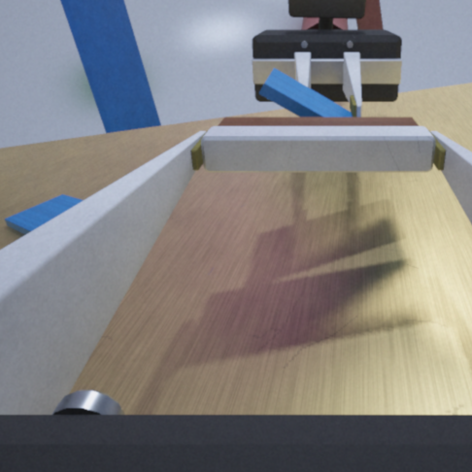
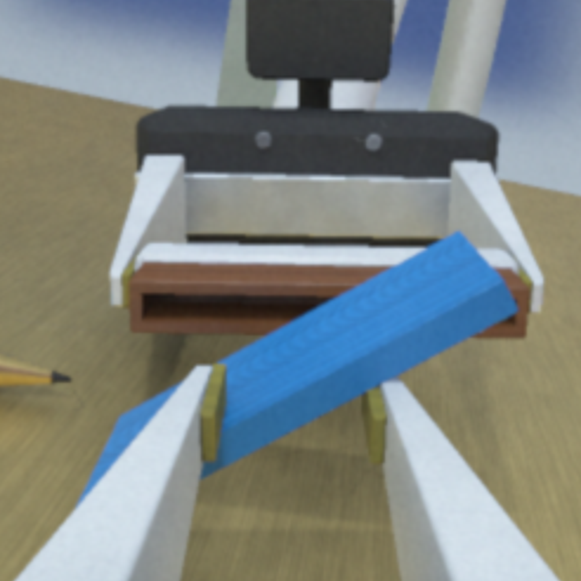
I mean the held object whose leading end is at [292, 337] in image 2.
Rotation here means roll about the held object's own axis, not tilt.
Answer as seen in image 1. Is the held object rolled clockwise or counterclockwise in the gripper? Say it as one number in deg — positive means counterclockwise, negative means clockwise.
-31
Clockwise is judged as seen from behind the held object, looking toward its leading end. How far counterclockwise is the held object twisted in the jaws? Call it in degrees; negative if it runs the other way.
31
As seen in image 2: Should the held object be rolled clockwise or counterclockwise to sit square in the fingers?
clockwise
